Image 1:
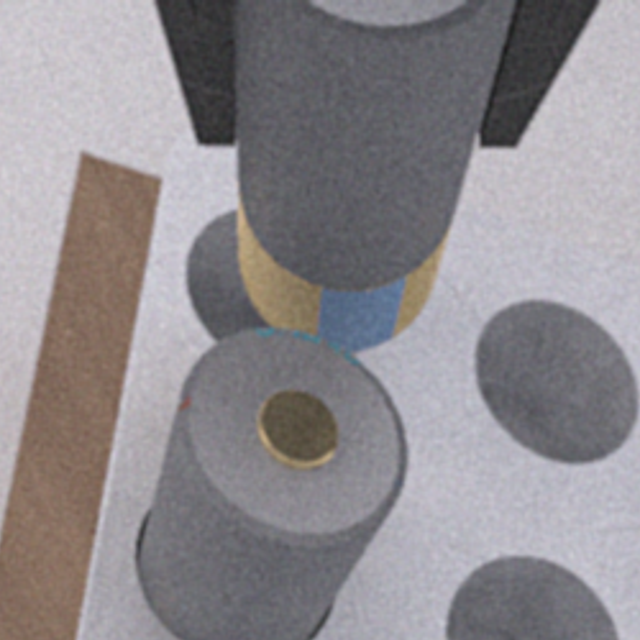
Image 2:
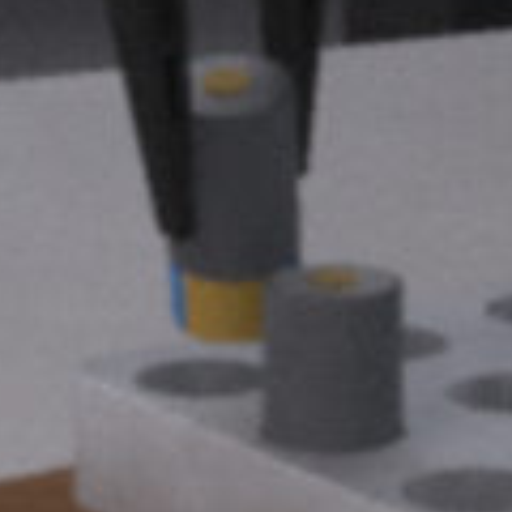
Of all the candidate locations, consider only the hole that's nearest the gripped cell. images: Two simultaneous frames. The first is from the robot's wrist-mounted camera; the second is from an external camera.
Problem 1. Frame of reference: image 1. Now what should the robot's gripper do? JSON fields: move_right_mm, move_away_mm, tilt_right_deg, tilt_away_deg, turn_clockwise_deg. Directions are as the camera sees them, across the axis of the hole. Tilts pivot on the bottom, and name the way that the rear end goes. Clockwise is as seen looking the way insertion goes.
{"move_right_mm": -5.6, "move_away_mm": 4.3, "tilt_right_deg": 9, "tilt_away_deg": 15, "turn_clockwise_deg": 0}
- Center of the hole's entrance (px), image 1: (281, 291)
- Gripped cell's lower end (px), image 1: (339, 254)
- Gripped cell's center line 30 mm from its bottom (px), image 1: (362, 72)
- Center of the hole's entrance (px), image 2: (203, 378)
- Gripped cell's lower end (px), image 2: (237, 309)
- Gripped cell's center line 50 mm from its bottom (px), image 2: (226, 85)
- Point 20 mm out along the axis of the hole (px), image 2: (202, 280)
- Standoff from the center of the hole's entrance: 14.5 mm
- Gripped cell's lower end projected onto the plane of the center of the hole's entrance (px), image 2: (237, 380)
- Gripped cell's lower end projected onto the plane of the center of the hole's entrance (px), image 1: (308, 332)
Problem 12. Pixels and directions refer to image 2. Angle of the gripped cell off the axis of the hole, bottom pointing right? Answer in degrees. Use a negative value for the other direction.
2
